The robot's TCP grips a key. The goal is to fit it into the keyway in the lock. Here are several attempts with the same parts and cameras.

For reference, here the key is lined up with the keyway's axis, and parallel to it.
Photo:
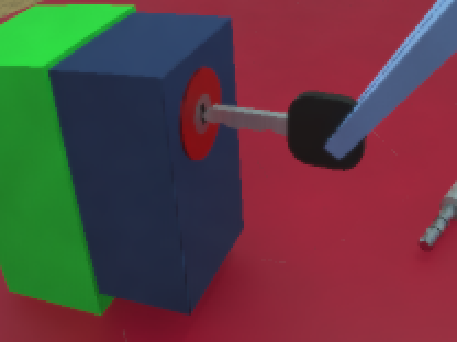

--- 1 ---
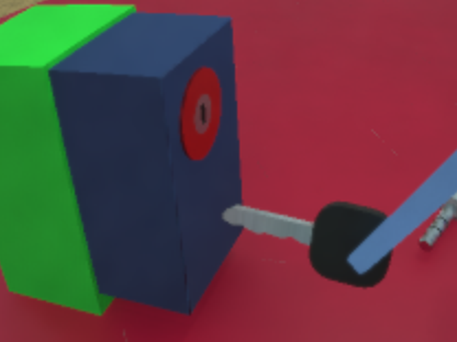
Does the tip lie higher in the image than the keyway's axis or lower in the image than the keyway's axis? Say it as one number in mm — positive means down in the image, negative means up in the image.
27.7

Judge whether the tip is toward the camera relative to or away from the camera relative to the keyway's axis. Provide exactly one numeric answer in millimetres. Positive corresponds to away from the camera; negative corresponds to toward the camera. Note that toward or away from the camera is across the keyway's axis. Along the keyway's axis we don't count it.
-7.2

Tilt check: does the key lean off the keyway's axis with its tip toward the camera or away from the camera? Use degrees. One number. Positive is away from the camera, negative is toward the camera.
-2
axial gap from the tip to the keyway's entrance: 14.1 mm

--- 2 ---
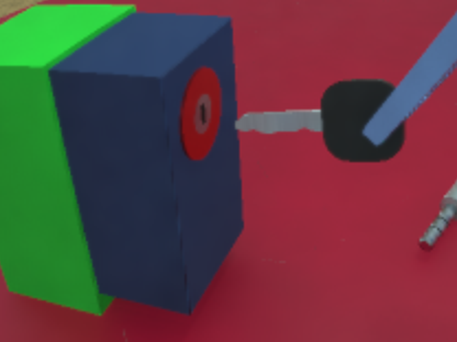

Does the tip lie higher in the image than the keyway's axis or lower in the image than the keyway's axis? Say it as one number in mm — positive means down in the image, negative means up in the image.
1.9

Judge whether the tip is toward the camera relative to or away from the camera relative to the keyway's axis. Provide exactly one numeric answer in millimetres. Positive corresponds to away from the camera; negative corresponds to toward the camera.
-2.4

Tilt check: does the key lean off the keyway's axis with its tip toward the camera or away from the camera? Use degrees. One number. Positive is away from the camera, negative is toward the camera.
5
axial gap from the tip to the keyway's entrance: 11.9 mm

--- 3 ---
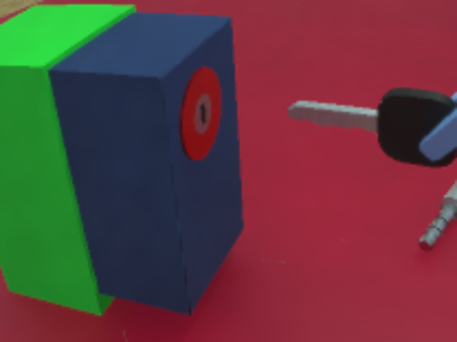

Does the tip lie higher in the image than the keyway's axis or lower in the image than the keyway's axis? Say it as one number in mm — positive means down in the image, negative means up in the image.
-4.1

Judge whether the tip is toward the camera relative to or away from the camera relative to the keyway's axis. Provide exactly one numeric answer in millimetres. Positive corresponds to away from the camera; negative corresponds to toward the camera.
-2.1

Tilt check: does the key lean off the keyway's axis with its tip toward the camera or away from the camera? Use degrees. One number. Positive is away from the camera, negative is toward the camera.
5
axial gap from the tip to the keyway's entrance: 26.6 mm

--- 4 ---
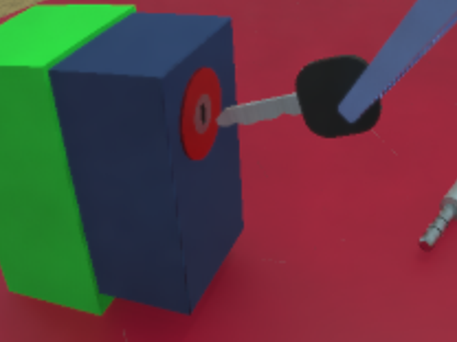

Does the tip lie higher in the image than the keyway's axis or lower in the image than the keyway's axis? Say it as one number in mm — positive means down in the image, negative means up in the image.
1.4

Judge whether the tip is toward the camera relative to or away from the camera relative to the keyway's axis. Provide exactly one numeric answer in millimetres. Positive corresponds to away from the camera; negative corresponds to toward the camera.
0.6

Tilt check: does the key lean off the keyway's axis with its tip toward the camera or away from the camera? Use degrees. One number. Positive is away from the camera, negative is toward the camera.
3
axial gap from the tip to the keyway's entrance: 4.9 mm

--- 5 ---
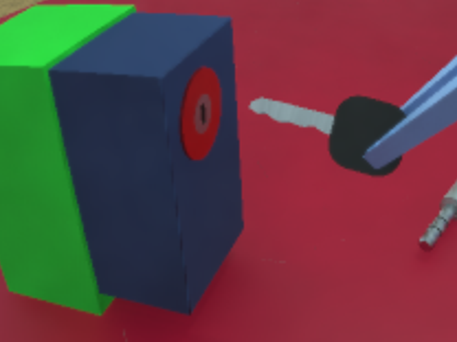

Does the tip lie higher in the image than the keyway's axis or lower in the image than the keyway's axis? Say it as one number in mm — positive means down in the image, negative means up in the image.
-4.5

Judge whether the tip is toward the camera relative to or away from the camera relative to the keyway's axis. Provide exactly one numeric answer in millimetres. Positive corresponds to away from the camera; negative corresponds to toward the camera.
9.7

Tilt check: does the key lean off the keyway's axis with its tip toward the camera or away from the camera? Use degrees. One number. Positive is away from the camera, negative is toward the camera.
-3
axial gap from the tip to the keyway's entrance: 11.2 mm
